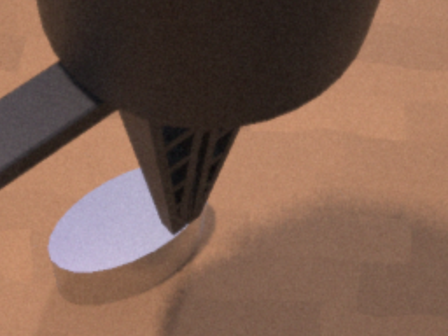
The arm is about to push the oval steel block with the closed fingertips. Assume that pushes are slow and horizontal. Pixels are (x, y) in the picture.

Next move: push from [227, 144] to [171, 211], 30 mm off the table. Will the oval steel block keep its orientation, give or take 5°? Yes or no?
No
